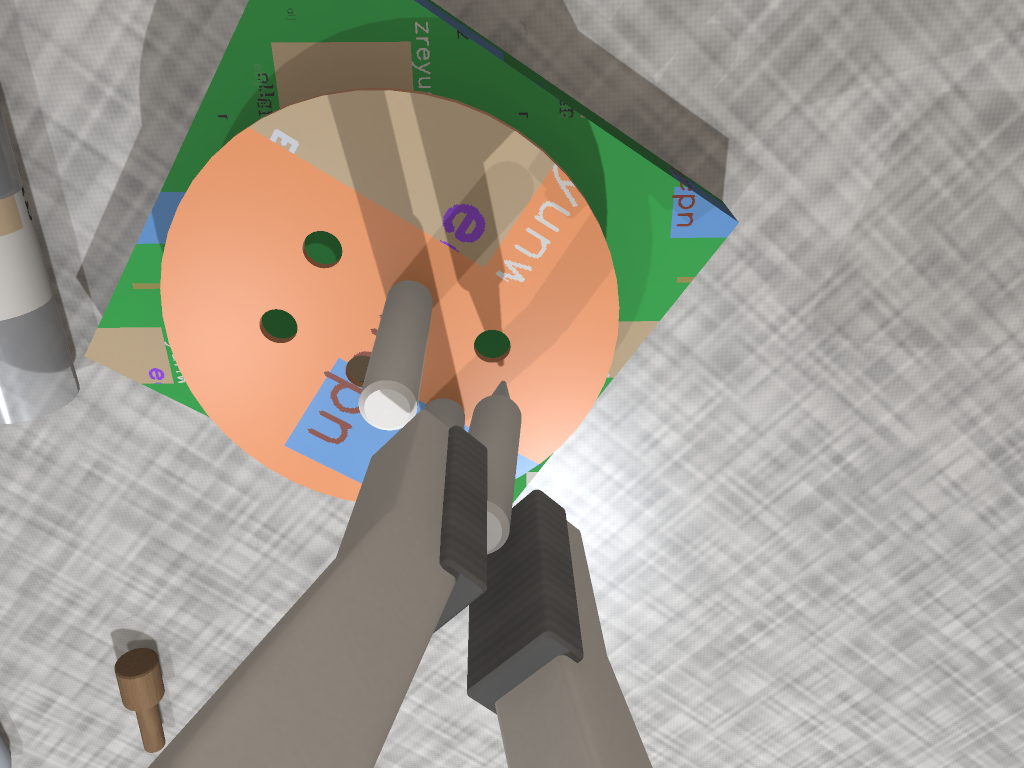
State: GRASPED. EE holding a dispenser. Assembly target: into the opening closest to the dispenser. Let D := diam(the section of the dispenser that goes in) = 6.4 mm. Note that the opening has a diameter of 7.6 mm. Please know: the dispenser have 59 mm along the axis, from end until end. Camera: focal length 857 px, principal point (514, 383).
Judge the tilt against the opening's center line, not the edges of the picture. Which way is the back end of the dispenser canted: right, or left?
It's canted left.

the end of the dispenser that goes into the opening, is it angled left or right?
right

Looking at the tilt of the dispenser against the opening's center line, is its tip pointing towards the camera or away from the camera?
Away

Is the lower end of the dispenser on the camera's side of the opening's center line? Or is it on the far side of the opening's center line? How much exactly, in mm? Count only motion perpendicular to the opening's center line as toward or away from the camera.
Far side, 7.0 mm
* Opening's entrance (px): (492, 346)
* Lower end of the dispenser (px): (503, 383)
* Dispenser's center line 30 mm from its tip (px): (492, 444)
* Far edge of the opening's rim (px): (492, 362)
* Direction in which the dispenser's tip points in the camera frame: [0.05, -0.35, 0.93]
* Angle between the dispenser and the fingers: 10°
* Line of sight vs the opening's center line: 27°
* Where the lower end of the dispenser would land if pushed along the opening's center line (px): (503, 376)
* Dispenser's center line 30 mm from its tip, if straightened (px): (504, 467)
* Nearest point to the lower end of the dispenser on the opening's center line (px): (492, 353)
